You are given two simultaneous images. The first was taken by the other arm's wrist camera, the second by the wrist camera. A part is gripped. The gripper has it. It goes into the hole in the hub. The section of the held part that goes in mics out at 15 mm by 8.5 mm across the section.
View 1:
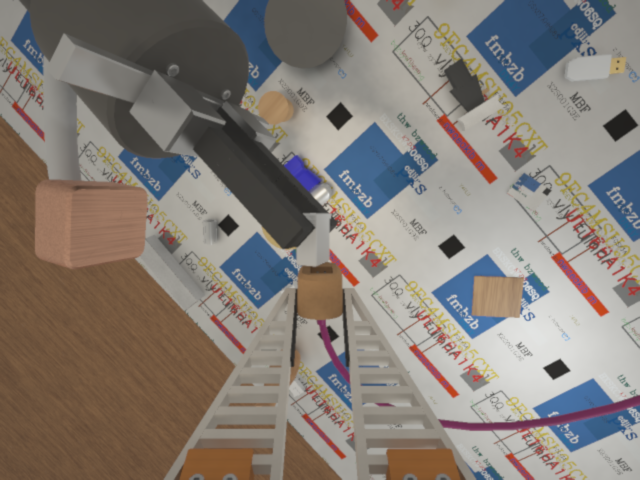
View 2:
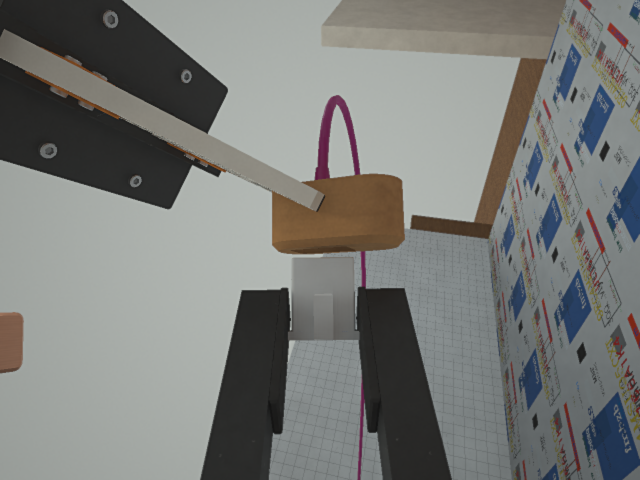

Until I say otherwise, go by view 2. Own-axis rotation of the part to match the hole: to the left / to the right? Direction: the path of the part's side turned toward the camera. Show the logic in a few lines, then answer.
Across its leading end, its midline runs from (292, 259) to (352, 258)
Matched to the hole, that would run from (295, 260) to (351, 257)
So it's rolled about 21° to the right
=> left
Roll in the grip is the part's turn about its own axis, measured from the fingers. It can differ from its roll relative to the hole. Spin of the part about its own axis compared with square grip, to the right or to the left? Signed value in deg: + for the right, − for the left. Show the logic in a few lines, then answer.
Across its leading end, its midline runs from (292, 259) to (352, 258)
Square in the fingers, that would run from (292, 259) to (352, 258)
So it's rolled about 0°
=> 0
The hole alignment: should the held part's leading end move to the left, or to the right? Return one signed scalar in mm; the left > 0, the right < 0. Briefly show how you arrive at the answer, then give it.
Leading end at (322, 259), hole at (323, 250)
Gap along the axis ≈ 2.6 mm
Pushed straight in, it lands at (322, 248)
Its miss has a component of 0.6 px to the left
Scale that way ≈ 3.94 px/mm
Offset = 0.6 / 3.94 = 0.2 mm
=> -0.2
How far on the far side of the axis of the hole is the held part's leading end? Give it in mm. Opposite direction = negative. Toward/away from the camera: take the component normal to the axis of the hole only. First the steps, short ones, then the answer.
View 2: leading end at (322, 259), hole at (323, 250)
View 1: leading end at (313, 262), hole at (321, 269)
Let g be the gap along the axis, d the offset away from view 2's camera, and s the offset to the right in view 2
s ≈ -0.2 mm
In view 2 it looks 2.1 mm out along the axis: 0.99 g + 0.13 d = 2.1
In view 1 it looks -3.1 mm across the axis (right is positive): 0.94 d + 0.35 s = -3.1
Solving: g = 2.5 mm, d = -3.2 mm
=> -3.2
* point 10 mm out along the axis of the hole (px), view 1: (321, 244)
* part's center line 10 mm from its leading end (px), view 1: (313, 237)
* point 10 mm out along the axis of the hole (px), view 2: (323, 289)
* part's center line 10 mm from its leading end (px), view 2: (323, 299)
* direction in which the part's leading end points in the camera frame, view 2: [-0.01, -0.99, 0.16]
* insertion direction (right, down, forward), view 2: [-0.01, -0.99, 0.16]
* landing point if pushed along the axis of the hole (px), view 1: (313, 269)
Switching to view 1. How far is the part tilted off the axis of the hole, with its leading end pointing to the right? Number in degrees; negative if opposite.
0
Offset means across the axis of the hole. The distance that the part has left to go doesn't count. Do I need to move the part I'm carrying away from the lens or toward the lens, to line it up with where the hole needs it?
I need to move it toward the lens.
